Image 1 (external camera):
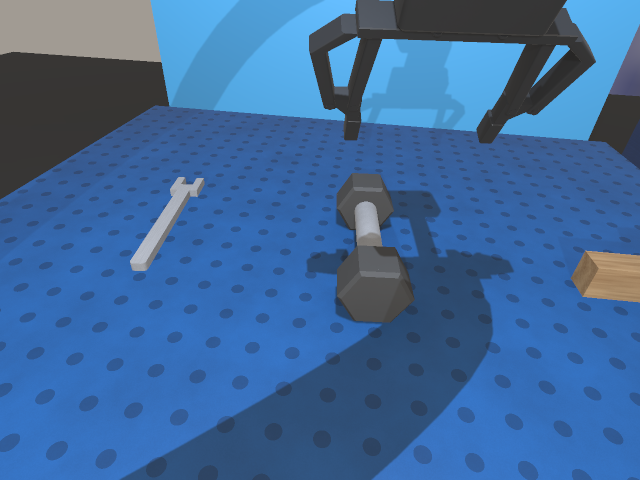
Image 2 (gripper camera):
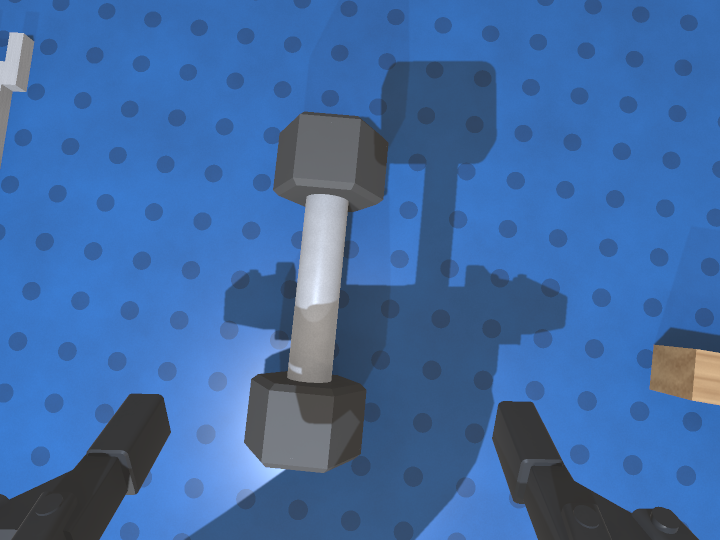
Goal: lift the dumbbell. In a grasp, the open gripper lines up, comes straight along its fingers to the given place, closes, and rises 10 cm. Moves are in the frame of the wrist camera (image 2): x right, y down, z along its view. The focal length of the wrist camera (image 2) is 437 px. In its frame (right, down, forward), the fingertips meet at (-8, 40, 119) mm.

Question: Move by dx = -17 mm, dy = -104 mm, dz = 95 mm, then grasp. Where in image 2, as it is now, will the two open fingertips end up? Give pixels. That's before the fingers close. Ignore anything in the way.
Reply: (217, 137) and (399, 140)

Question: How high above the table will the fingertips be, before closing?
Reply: 64 mm

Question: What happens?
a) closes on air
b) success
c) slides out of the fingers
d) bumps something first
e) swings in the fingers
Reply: a
